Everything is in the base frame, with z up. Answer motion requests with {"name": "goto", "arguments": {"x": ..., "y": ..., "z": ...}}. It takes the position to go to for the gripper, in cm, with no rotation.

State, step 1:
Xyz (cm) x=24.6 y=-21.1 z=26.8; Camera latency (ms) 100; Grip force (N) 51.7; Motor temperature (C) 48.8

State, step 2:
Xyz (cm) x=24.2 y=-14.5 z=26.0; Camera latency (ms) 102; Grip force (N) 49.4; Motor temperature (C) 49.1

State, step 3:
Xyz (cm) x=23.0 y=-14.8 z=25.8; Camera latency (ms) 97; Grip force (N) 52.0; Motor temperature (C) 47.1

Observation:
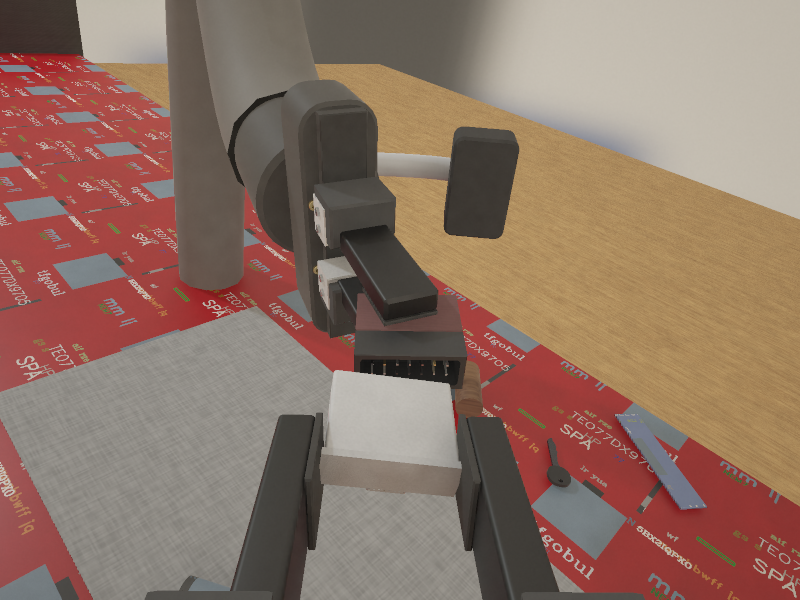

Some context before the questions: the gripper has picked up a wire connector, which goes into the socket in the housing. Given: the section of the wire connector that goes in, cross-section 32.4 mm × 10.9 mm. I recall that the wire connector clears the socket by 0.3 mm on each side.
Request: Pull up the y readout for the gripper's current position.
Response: -14.8
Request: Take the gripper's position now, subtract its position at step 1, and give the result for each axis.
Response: x=-1.6 y=6.3 z=-1.0
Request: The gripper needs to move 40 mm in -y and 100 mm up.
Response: {"name": "goto", "arguments": {"x": 23.0, "y": -18.8, "z": 35.8}}
